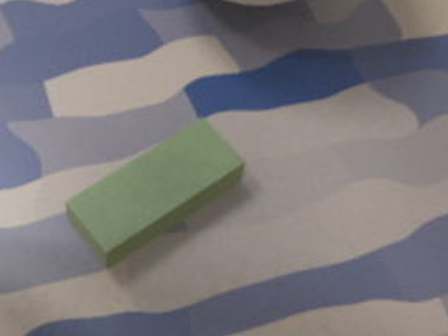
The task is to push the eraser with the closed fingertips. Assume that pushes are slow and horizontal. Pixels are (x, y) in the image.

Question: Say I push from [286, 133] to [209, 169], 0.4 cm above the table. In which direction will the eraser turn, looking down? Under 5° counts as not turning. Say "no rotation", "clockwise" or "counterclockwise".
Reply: no rotation
